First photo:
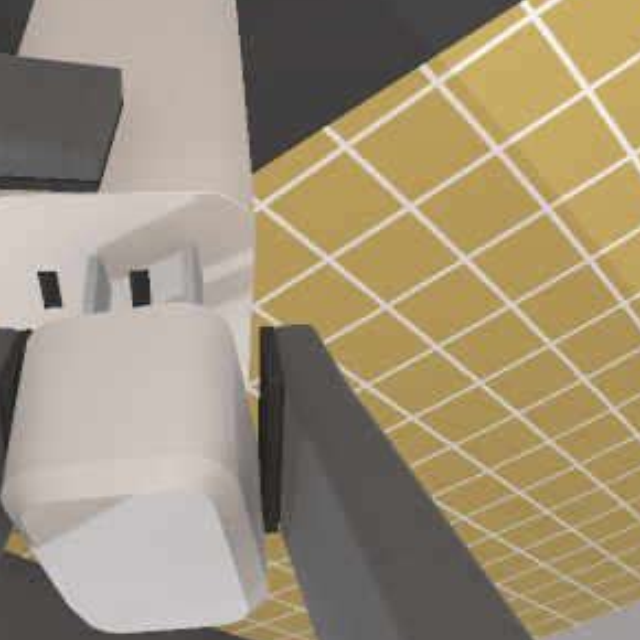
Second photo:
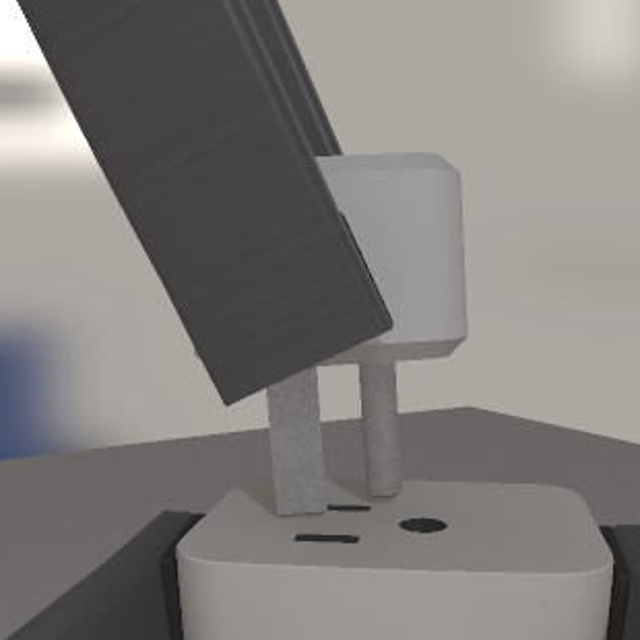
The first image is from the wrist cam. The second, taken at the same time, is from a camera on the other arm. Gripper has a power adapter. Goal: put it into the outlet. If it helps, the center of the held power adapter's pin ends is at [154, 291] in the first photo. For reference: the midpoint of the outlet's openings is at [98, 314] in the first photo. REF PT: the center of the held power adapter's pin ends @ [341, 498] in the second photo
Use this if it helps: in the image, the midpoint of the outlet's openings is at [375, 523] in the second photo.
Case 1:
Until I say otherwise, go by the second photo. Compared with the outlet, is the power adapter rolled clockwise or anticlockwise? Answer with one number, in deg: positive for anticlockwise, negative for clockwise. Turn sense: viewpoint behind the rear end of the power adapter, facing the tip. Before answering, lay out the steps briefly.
Across its tip, its midline runs from [280, 503] to [401, 493]
Matched to the outlet, that would run from [281, 500] to [402, 496]
So it's rolled about 10° anticlockwise
Answer: 10

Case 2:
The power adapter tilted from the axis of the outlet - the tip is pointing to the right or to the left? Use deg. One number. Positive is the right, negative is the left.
4

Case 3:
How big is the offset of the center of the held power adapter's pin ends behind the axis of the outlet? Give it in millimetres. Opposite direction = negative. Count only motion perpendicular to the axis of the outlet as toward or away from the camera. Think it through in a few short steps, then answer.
The second photo: tip at [341, 498], outlet at [375, 523]
The first photo: tip at [154, 291], outlet at [98, 314]
Let g be the gap along the axis, d the offset away from the second photo's camera, and s the offset to the right in the second photo
s ≈ -4.4 mm
In the second photo it looks 3.4 mm out along the axis: 0.95 g + 0.3 d + 0.01 s = 3.4
In the first photo it looks 7.4 mm across the axis (right is positive): 0.96 d + 0.28 s = 7.4
Solving: g = 0.8 mm, d = 9.0 mm
Answer: 9.0

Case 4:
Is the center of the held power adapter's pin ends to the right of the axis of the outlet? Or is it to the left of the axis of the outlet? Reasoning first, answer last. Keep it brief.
Tip at [341, 498], outlet at [375, 523]
Gap along the axis ≈ 0.8 mm
Pushed straight in, it lands at [341, 503]
Its miss has a component of 34.4 px to the left
Scale that way ≈ 7.75 px/mm
Offset = 34.4 / 7.75 = 4.4 mm
Answer: Left

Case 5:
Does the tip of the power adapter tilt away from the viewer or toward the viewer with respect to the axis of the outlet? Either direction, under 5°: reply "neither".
neither

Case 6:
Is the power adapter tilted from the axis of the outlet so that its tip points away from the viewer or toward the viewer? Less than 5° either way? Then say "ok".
ok
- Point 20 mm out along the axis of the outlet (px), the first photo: [88, 428]
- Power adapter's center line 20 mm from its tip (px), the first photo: [150, 401]
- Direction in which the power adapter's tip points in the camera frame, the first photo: [0.00, -0.65, 0.76]
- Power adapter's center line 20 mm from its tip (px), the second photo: [330, 349]
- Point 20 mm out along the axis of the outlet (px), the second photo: [376, 362]
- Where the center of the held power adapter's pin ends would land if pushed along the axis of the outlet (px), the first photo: [154, 287]

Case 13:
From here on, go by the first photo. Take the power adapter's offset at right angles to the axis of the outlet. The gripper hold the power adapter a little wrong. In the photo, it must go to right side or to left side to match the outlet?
Left side

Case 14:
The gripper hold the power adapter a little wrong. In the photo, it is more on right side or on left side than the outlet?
Right side

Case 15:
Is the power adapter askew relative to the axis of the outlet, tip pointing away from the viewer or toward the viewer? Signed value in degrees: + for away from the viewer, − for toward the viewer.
4

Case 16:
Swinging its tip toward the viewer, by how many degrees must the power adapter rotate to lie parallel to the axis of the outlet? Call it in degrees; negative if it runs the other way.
4

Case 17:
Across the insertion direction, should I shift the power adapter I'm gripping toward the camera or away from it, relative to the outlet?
I should shift it away from the camera.
